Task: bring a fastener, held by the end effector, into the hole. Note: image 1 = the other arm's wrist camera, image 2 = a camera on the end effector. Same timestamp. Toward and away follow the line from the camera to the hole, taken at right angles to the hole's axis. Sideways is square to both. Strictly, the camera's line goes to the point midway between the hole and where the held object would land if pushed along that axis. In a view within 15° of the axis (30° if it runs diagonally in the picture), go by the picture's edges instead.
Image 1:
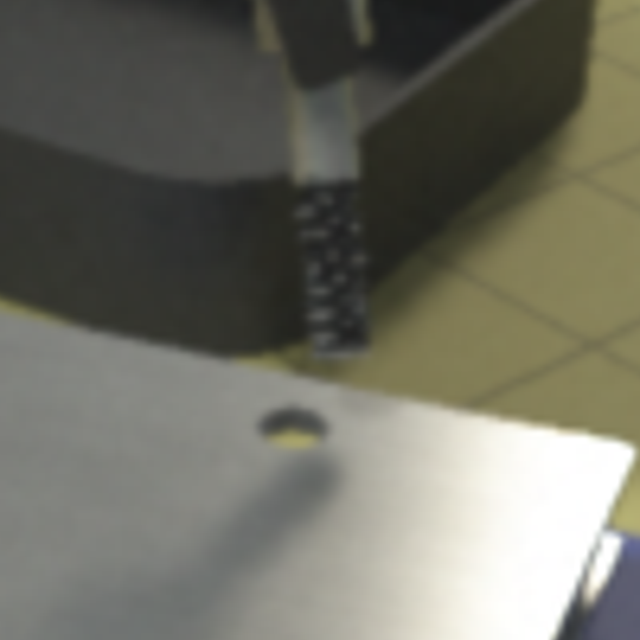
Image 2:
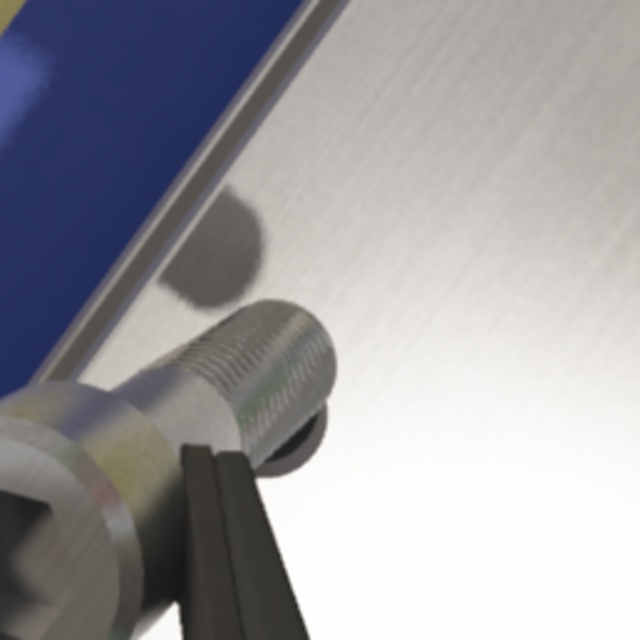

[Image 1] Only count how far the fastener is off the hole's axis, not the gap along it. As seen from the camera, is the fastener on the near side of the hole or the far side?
far
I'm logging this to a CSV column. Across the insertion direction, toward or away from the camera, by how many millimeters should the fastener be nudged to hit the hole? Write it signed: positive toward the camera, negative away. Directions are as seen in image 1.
2.5
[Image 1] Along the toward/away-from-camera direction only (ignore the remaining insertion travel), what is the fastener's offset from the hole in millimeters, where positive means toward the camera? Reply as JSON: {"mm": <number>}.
{"mm": -2.5}
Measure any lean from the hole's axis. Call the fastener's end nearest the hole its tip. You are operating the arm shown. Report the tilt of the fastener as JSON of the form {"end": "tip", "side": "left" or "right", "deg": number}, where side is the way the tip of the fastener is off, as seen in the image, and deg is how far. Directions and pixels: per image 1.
{"end": "tip", "side": "right", "deg": 7}
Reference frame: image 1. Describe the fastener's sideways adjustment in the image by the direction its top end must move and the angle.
Right, 7°
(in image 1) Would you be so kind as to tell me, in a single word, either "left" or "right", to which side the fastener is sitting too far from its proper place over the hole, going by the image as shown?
right
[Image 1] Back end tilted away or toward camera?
away
